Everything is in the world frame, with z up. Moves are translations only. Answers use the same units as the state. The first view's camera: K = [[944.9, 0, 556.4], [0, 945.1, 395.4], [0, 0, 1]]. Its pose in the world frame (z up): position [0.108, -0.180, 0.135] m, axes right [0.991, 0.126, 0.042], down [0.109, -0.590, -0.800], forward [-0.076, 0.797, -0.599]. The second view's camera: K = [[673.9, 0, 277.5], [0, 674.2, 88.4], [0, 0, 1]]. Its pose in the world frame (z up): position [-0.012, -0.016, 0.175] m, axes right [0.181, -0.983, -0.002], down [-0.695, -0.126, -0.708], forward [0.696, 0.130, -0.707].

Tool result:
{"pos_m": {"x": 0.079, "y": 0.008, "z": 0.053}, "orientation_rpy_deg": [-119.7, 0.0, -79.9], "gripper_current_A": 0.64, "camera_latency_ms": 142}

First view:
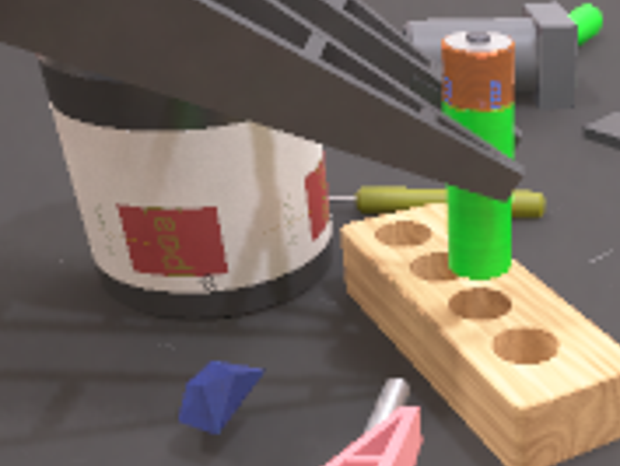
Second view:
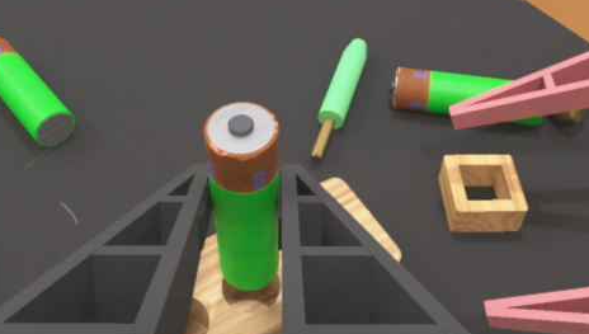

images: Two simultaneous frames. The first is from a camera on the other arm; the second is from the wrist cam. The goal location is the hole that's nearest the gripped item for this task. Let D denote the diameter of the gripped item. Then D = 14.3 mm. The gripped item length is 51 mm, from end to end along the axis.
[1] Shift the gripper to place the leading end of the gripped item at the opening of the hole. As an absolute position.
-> {"x": 0.079, "y": 0.008, "z": 0.043}
